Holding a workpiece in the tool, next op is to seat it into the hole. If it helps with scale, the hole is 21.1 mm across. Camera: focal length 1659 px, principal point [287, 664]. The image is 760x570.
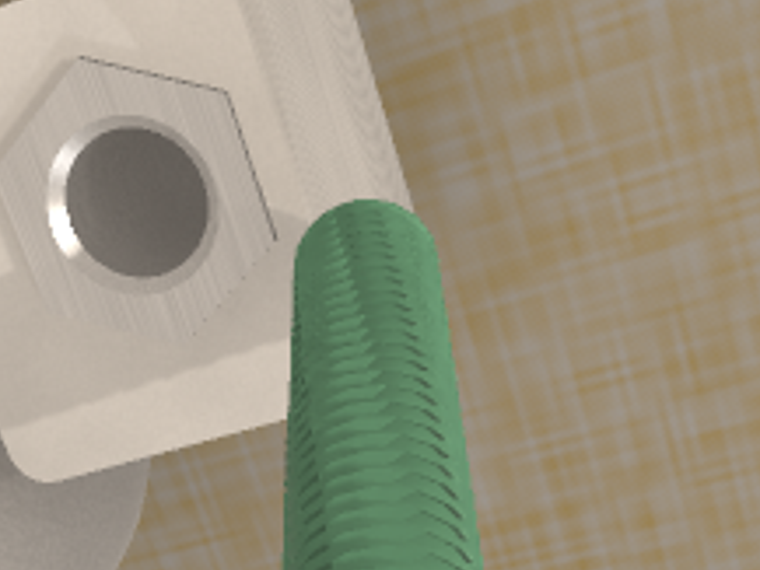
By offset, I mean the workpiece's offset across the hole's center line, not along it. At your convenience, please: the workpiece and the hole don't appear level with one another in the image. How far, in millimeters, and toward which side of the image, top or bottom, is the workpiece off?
Toward the bottom, 5 mm

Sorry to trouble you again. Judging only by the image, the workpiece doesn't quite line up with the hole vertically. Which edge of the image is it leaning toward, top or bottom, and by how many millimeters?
Bottom, 5 mm

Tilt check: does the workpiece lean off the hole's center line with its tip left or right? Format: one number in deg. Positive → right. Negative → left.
-10

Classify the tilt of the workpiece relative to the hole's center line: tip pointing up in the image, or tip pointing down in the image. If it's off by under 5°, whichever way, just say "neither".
up

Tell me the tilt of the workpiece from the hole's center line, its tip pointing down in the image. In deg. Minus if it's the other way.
-9

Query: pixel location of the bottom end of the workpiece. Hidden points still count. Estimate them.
[365, 266]

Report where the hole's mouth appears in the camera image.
[132, 207]

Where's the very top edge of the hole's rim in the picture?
[129, 129]

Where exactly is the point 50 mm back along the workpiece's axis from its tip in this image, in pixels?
[375, 448]

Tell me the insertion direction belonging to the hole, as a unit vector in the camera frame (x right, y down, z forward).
[0.19, -0.46, 0.87]

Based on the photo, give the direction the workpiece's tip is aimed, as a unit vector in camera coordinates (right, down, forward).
[0.02, -0.59, 0.80]

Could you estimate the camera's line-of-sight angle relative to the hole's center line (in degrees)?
20°

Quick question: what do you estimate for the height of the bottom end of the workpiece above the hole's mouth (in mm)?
8 mm

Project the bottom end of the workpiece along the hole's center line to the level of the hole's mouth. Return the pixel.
[374, 252]
